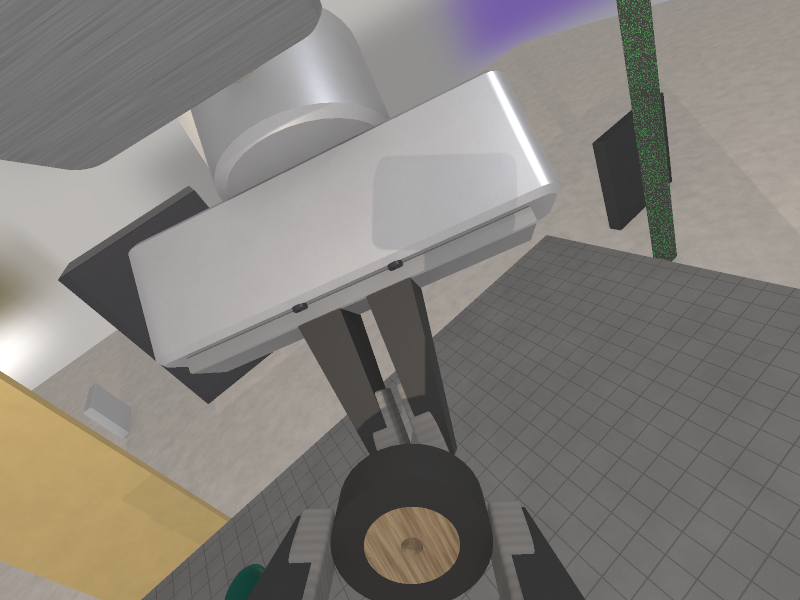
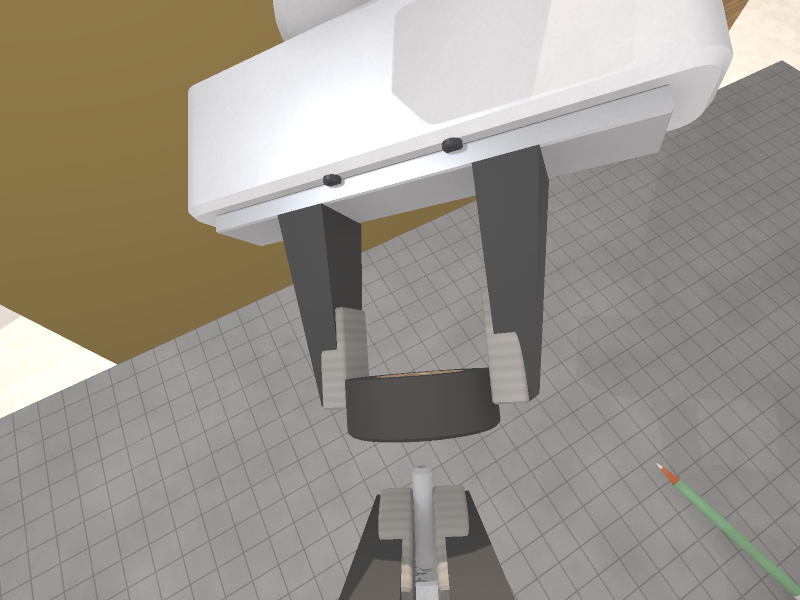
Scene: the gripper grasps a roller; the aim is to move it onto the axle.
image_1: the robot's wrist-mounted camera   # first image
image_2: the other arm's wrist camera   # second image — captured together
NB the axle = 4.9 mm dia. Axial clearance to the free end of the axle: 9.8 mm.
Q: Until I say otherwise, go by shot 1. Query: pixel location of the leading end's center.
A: (411, 504)
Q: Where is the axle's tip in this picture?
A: (417, 481)
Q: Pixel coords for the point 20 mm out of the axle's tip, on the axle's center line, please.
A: (416, 538)
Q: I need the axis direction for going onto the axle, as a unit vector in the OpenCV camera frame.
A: [0.03, -0.27, 0.96]
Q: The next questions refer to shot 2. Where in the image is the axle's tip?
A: (421, 466)
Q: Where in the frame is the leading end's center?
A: (424, 427)
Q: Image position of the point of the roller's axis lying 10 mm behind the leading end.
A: (420, 386)
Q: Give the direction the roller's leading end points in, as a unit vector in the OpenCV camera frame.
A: [0.08, 0.99, -0.14]
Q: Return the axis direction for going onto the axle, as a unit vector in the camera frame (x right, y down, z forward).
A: [0.04, 0.99, -0.13]
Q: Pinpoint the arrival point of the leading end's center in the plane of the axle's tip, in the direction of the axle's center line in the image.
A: (425, 468)
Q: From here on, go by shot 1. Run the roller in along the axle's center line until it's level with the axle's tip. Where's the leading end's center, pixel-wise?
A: (412, 478)
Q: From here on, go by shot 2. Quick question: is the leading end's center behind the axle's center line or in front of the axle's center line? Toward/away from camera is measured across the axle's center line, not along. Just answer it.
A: in front
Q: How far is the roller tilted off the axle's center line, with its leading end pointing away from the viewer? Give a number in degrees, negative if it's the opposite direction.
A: -1
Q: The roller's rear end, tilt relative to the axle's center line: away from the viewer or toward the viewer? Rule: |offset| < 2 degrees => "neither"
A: neither
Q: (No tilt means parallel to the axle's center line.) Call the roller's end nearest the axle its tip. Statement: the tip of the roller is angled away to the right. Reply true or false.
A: true
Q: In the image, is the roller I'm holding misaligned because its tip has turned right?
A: Yes
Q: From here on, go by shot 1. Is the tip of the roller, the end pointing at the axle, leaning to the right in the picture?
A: No
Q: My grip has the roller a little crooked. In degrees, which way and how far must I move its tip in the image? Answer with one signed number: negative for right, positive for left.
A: -2°
